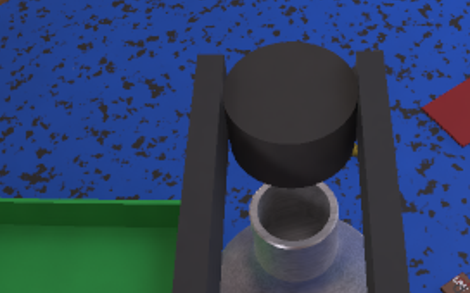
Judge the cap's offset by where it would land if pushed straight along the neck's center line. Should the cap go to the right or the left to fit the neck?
It should go to the left.
